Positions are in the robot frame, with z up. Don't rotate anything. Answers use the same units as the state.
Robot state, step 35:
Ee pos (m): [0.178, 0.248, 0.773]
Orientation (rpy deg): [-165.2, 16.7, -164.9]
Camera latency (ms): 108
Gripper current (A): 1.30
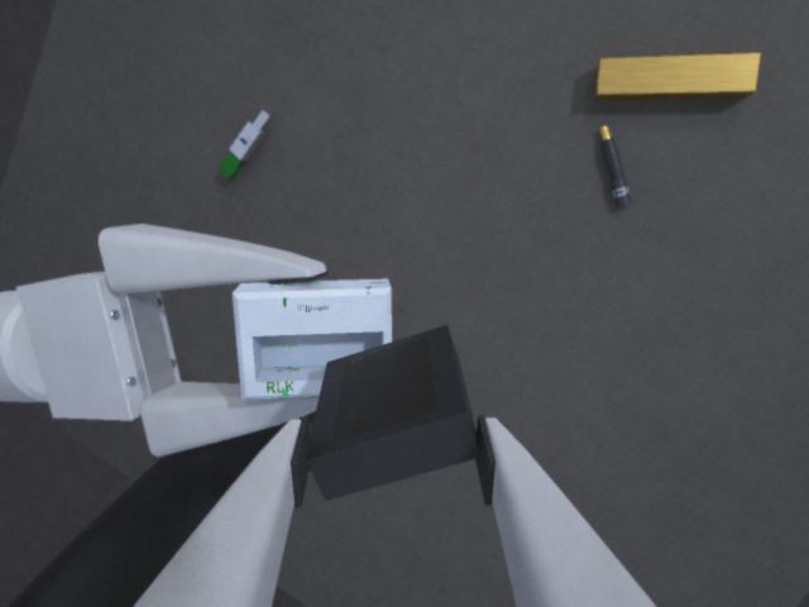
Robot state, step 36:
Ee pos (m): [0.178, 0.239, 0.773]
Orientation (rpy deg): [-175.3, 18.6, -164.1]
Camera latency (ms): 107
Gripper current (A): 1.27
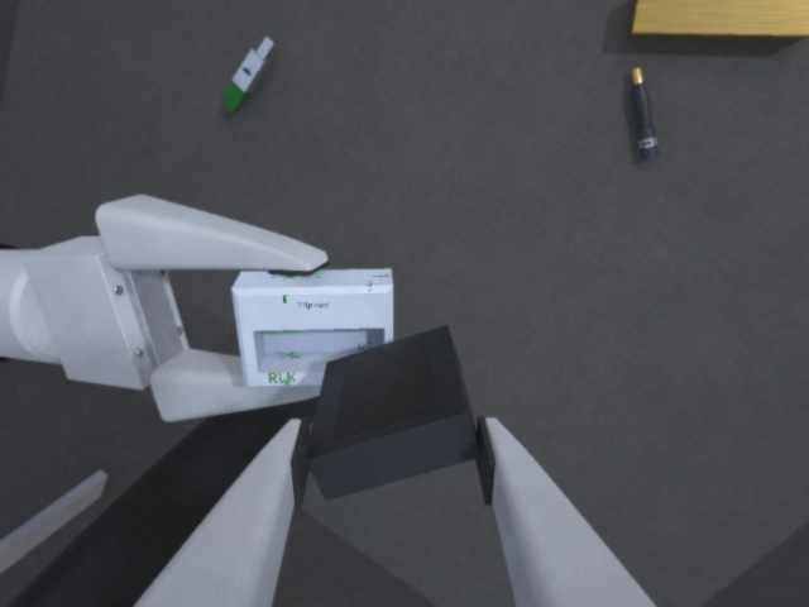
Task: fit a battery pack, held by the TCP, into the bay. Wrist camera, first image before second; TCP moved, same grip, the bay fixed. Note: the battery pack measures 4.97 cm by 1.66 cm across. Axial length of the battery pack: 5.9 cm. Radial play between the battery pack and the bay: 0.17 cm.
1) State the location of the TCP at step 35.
[0.178, 0.248, 0.773]
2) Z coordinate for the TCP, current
0.773
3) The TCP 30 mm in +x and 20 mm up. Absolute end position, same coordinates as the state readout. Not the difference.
[0.208, 0.239, 0.793]
